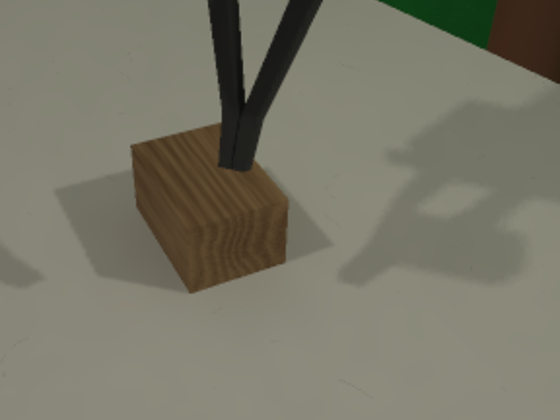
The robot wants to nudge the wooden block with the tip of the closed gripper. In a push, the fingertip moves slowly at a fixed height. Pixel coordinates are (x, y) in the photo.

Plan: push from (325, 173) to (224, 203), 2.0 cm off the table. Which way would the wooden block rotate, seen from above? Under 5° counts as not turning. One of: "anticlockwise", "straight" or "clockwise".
straight
